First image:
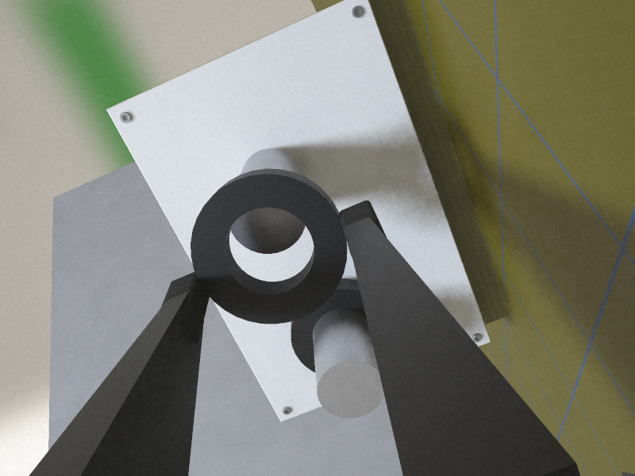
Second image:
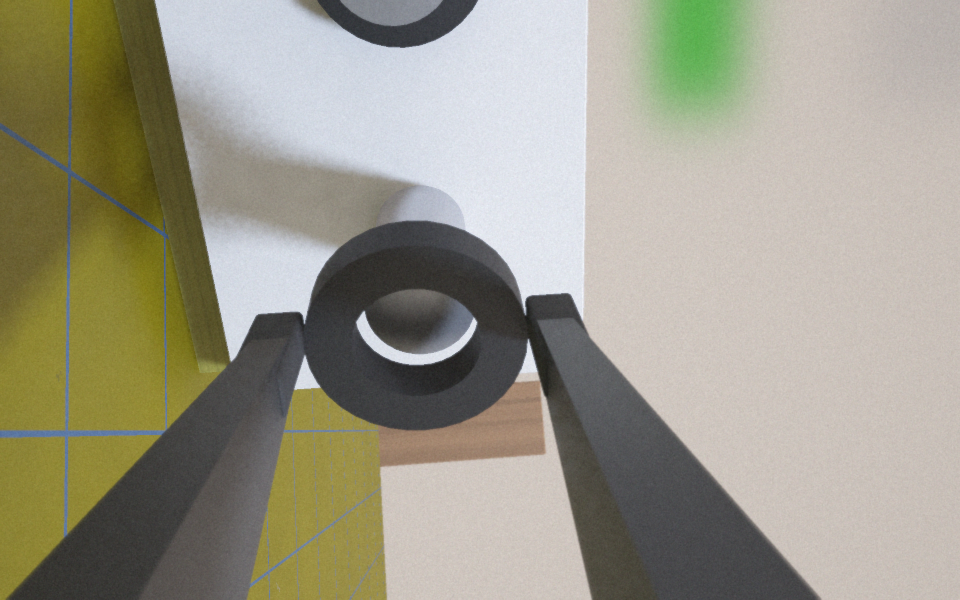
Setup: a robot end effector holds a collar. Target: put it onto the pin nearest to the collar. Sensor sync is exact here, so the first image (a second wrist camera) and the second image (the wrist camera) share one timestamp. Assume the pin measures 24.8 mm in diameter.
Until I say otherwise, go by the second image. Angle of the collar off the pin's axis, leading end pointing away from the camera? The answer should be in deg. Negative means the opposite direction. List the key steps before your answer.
Leading end at [417, 315]
10 mm back along its center line: [416, 342]
If it were straight, that would be at [416, 338]
The difference has a component of 4.5 px further from the camera
At about 4.5 px/mm, that's 4.5 / 4.5 = 1.0 mm
Its back end leans asin(1.0 / 10) = 6° that way, so its leading end points nearer to the camera
=> -6
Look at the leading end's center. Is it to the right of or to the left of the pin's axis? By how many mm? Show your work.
Leading end at [417, 315], pin at [420, 305]
Gap along the axis ≈ 12.2 mm
Pushed straight on, it lands at [417, 290]
Its miss has a component of 2.8 px to the left
Scale that way ≈ 4.53 px/mm
Offset = 2.8 / 4.53 = 0.6 mm
=> Left, 0.6 mm
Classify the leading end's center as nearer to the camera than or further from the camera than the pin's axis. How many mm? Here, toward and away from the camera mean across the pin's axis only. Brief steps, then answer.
The second image: leading end at [417, 315], pin at [420, 305]
The first image: leading end at [271, 241], pin at [267, 217]
Let g be the gap along the axis, d the offset away from the second image's camera, and s the offset to the right in the second image
s ≈ -0.6 mm
In the second image it looks 1.9 mm out along the axis: 0.44 g + 0.9 d = 1.9
In the first image it looks 6.9 mm out along the axis: 0.32 g - 0.85 d + 0.42 s = 6.9
Solving: g = 12.2 mm, d = -3.8 mm
=> Nearer, 3.8 mm
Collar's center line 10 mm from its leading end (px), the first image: [269, 251]
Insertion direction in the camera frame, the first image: [-0.05, -0.35, 0.94]
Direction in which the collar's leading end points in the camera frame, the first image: [-0.01, -0.26, 0.97]
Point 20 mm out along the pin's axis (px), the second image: [419, 350]
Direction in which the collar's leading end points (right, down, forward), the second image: [-0.07, -0.52, 0.85]
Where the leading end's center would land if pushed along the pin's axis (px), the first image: [273, 227]
